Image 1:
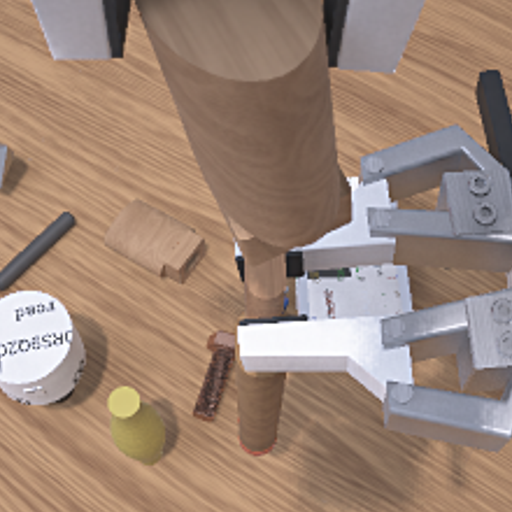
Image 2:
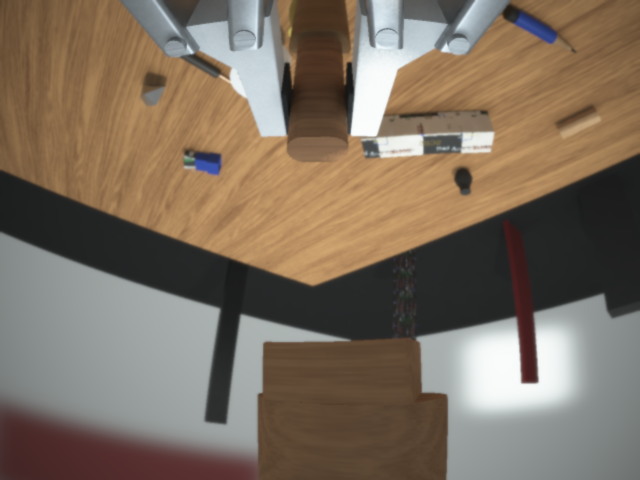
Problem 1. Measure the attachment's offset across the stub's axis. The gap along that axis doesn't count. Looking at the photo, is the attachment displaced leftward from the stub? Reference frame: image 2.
No

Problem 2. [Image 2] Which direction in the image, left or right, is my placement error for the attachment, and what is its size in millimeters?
Right, 6 mm

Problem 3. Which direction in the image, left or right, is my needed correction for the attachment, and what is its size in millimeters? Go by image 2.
Left, 6 mm

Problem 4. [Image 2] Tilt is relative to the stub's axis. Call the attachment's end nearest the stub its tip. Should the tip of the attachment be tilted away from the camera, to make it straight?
Yes

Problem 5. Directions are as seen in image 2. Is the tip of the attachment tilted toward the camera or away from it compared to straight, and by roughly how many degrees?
Toward the camera, 8°

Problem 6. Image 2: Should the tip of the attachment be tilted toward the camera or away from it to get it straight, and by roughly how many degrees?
Away from the camera, 8°
